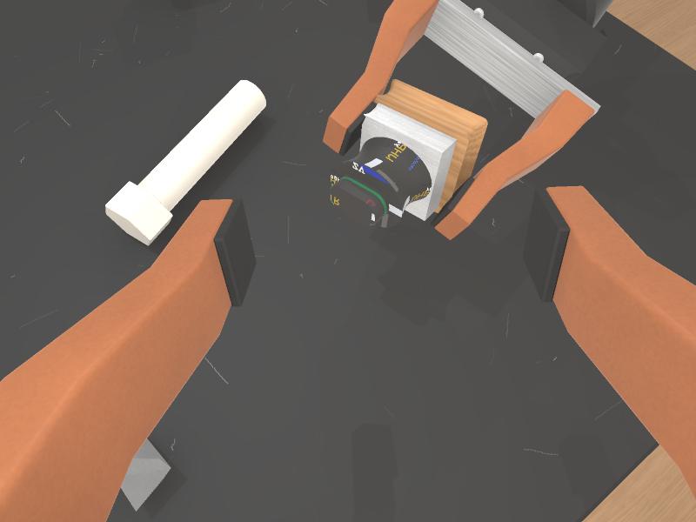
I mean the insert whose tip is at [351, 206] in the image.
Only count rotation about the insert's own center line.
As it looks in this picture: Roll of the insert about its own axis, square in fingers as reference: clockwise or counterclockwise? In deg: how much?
Counterclockwise, 20°
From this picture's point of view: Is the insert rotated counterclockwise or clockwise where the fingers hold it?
Counterclockwise
